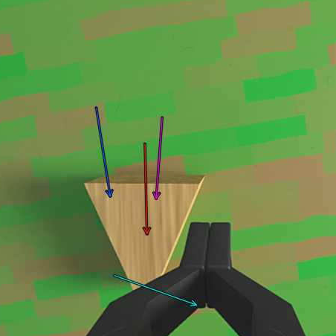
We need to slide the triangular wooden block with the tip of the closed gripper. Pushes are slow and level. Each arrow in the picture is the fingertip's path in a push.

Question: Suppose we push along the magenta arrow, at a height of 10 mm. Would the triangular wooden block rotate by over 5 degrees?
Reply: No
